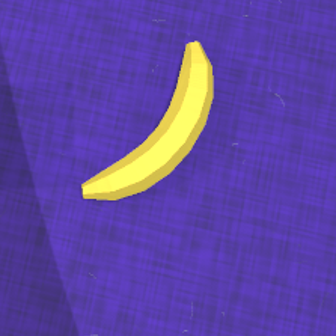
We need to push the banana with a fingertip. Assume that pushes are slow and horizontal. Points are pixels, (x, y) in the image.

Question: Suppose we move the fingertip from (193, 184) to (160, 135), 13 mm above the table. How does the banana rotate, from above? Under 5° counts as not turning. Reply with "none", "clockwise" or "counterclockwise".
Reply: clockwise
